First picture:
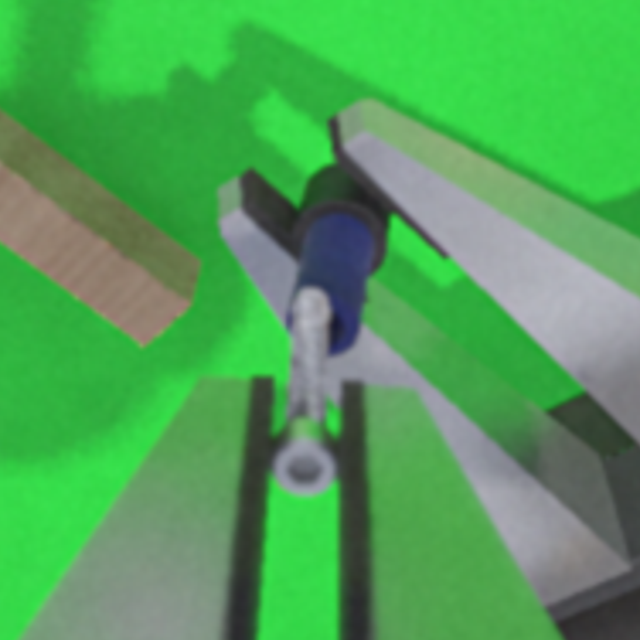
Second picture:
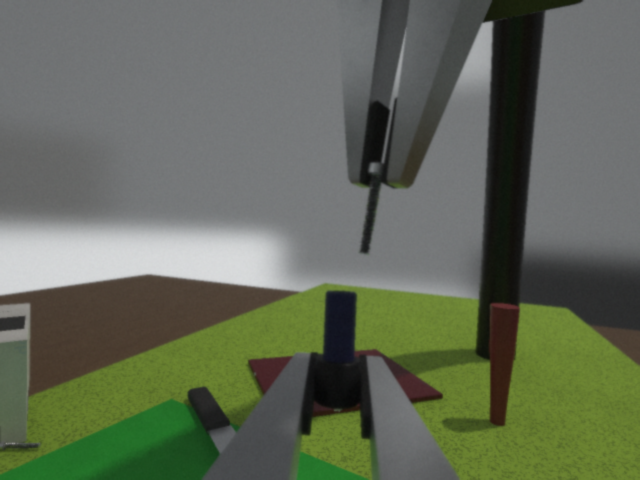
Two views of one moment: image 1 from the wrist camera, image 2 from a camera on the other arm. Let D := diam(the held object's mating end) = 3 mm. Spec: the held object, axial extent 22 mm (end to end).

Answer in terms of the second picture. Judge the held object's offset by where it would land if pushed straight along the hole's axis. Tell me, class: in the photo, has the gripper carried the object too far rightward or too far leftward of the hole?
It has carried it too far rightward.

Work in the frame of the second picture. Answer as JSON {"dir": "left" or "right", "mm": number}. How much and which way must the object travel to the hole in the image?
{"dir": "left", "mm": 5}

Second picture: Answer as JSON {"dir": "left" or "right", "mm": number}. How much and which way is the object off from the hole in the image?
{"dir": "right", "mm": 5}

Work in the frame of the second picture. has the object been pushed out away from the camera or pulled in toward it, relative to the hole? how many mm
pushed out away from the camera, 7 mm

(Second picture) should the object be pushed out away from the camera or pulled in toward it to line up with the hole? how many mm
pulled in toward the camera, 7 mm

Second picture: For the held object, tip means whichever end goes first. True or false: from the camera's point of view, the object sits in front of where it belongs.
False

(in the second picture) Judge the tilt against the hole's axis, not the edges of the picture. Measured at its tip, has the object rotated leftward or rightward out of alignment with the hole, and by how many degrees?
Leftward, 7.4°
